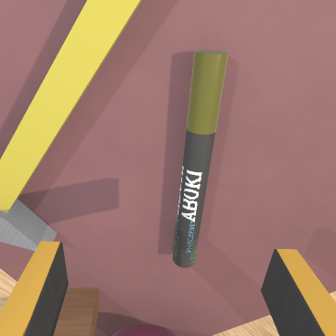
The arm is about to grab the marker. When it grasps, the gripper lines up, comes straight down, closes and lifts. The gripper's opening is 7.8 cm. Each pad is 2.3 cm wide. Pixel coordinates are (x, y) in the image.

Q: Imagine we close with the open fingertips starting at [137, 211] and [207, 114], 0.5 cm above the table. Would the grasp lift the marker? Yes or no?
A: No
